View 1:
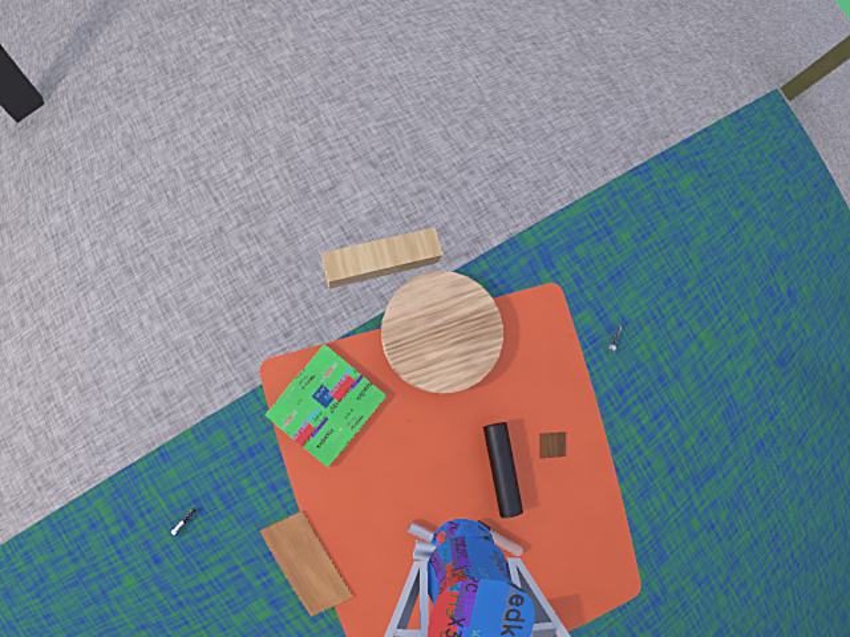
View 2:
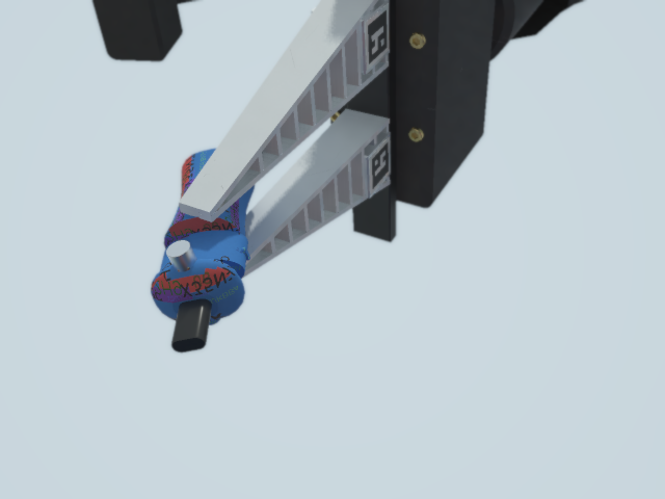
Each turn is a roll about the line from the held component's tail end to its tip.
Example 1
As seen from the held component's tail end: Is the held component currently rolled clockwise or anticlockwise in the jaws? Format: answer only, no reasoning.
Clockwise
